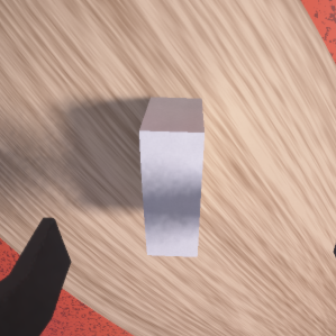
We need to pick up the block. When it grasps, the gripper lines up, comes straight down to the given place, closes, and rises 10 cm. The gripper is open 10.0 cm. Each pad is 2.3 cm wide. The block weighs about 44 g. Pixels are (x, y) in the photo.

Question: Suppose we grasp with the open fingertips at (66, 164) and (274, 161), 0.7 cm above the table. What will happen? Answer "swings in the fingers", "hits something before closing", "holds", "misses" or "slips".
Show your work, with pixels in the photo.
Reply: Way in: clear.
The fingers overlap it by 2.8 cm from their tips.
Width at the pads: 2.2 cm
Once gripped, the pads press on it head-on.
Weight: about 44 g
Center of mass: (173, 178), 0.1 cm horizontally from the middle of where it's gripped
The pads can hold that.
Answer: holds
